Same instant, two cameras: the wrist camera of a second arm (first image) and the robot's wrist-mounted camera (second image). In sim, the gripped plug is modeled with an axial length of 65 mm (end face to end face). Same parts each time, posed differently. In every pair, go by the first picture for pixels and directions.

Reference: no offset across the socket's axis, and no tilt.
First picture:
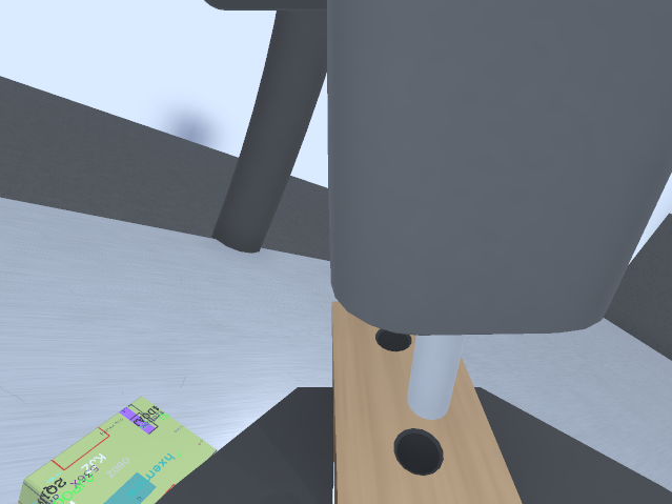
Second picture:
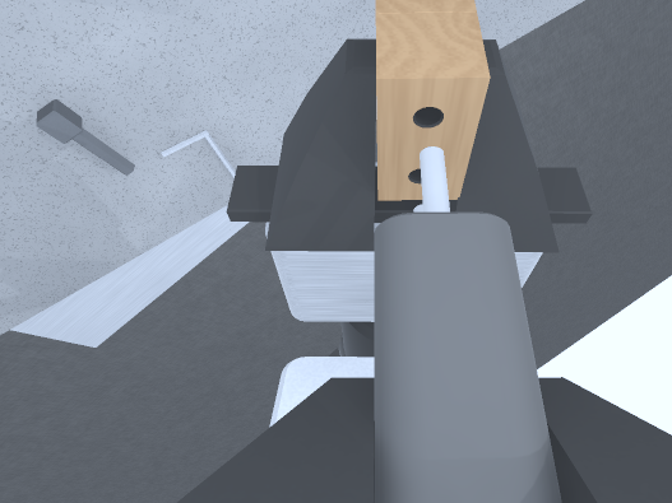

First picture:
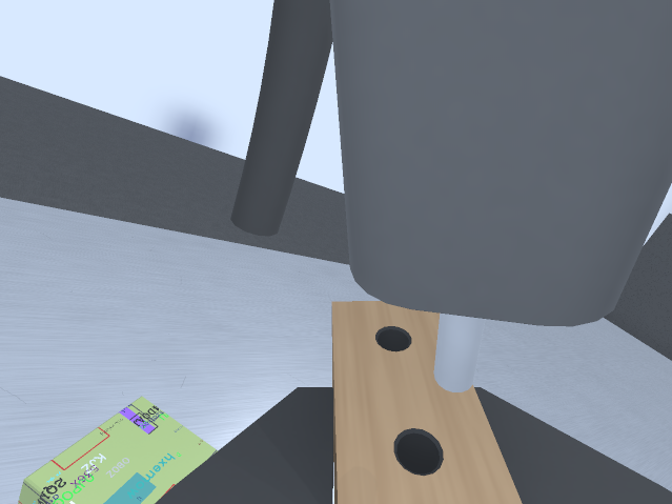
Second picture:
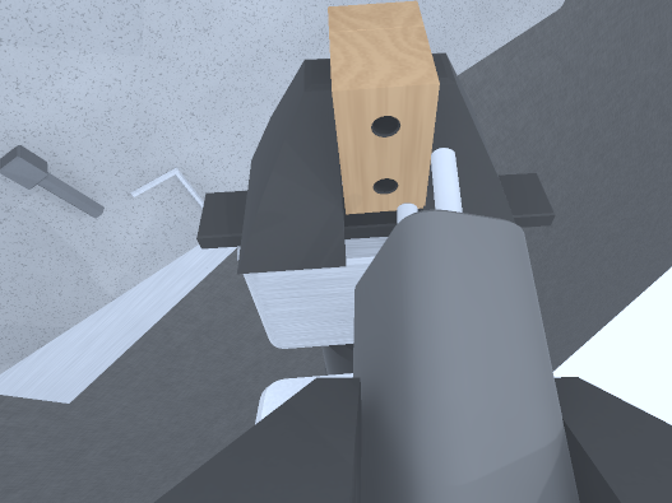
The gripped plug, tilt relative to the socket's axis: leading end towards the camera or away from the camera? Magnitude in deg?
5 deg away
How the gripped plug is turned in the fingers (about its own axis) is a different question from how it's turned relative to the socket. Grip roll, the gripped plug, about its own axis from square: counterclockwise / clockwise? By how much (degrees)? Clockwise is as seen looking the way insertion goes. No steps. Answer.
17 deg clockwise
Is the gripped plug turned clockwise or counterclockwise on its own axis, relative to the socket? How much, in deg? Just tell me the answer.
17 deg clockwise
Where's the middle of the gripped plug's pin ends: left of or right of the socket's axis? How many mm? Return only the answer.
5 mm right
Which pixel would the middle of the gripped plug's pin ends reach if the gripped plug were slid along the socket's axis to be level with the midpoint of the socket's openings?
(444, 369)

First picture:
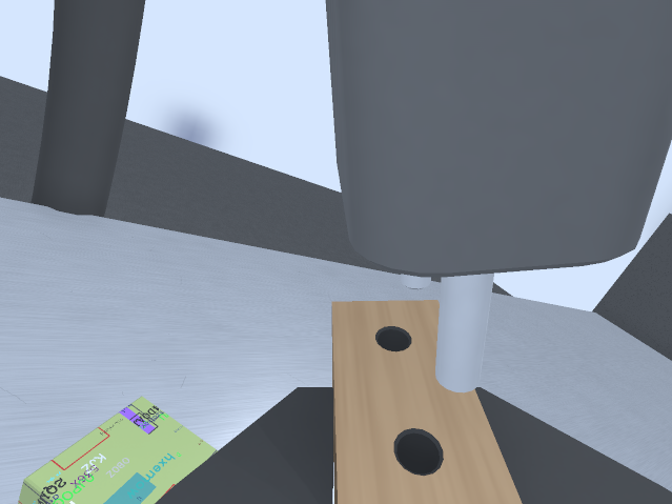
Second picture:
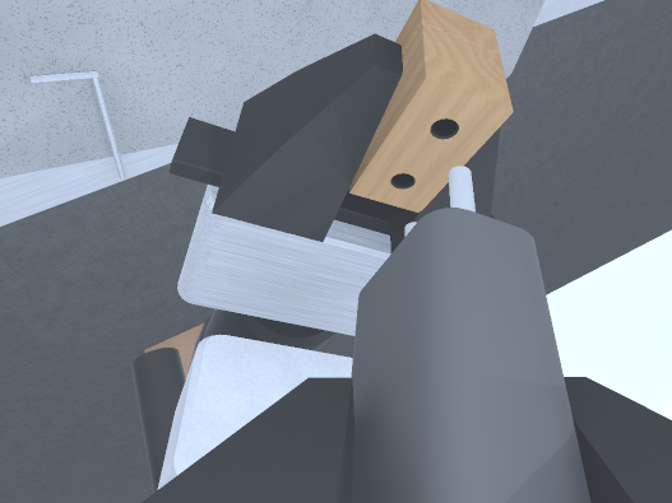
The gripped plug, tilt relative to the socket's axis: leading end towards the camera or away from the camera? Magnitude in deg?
2 deg towards
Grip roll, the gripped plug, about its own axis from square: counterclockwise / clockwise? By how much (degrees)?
24 deg clockwise
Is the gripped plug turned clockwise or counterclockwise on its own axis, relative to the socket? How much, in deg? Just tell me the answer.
1 deg counterclockwise
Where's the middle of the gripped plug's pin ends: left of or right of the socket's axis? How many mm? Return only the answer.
2 mm right
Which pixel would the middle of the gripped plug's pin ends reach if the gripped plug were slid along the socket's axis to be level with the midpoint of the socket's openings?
(421, 385)

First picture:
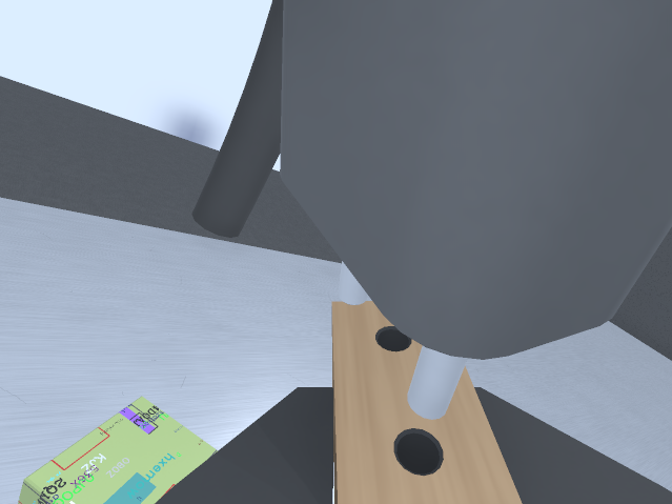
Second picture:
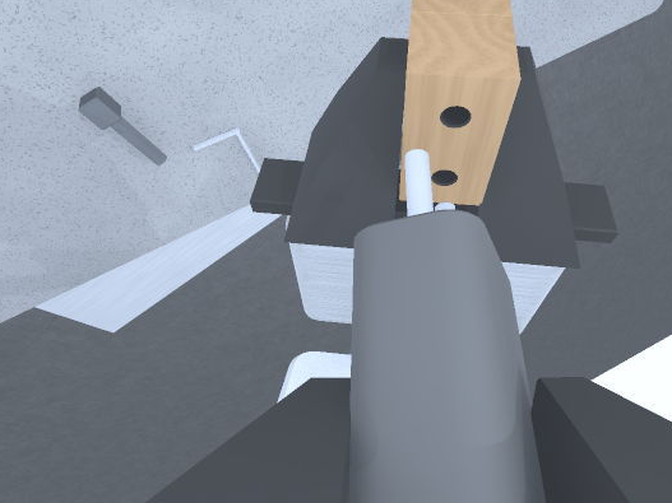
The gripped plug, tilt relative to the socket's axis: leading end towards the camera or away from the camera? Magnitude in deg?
0 deg
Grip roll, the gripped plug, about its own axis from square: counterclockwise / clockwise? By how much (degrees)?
22 deg counterclockwise
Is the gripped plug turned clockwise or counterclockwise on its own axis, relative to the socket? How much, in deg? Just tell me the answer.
22 deg counterclockwise
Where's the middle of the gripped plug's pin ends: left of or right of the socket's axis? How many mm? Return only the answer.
3 mm left
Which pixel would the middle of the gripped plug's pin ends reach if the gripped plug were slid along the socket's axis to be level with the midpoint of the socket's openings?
(379, 387)
